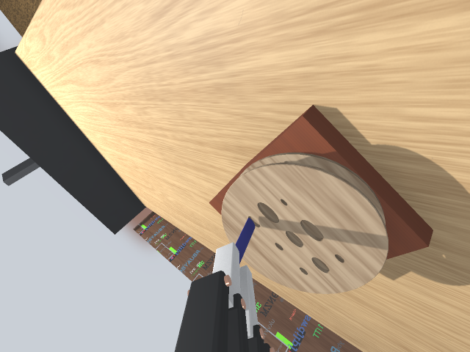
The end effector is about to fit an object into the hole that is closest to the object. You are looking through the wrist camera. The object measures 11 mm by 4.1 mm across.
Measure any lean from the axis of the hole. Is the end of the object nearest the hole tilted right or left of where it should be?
left

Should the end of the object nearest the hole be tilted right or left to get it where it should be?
right

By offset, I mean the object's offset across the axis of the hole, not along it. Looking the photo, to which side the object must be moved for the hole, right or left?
Right

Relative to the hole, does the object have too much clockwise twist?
Yes.
